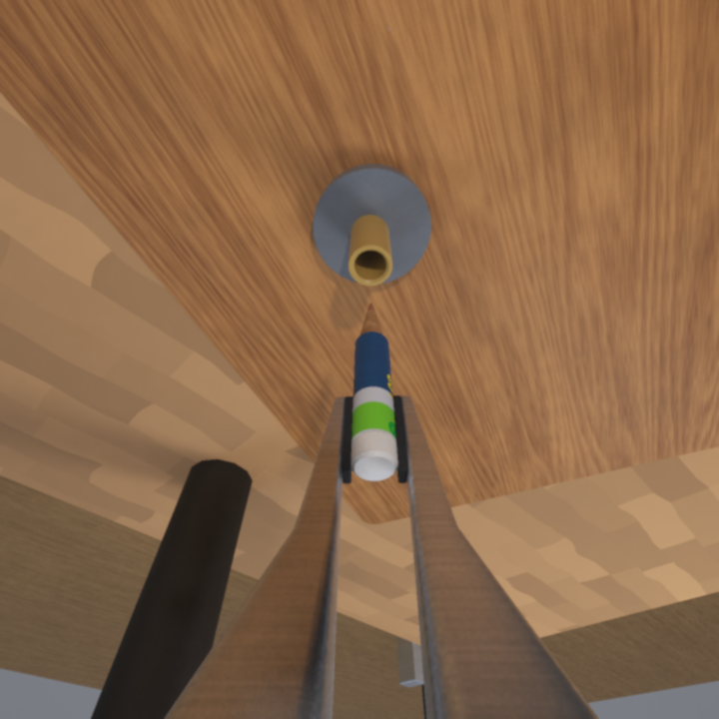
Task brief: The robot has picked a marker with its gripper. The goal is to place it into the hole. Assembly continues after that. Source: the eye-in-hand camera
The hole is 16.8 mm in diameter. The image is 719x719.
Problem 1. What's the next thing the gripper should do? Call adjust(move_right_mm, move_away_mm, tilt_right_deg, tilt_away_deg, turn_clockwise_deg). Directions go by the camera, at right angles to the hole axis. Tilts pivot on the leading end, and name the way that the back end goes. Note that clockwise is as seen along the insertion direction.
adjust(0.1, -1.3, 0, 0, 0)
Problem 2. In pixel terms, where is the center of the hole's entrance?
[370, 266]
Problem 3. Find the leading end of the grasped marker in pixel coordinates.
[371, 304]
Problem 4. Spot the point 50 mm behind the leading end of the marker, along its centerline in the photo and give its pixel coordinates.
[372, 378]
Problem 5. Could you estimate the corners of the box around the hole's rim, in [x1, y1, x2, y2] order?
[354, 251, 386, 281]
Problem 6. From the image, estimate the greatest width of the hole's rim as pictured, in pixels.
33 px
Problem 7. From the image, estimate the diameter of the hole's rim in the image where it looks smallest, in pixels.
30 px
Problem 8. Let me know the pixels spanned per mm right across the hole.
2.0
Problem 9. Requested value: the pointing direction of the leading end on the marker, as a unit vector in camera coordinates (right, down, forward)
[0.01, -0.62, 0.78]
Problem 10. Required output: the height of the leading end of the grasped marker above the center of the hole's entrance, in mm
35.2 mm
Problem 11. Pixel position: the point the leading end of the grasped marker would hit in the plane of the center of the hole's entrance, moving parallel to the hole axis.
[370, 268]
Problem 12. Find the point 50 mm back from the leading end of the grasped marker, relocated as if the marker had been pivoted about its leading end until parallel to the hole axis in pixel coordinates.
[372, 378]
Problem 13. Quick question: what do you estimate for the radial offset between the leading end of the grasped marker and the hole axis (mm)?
1.3 mm
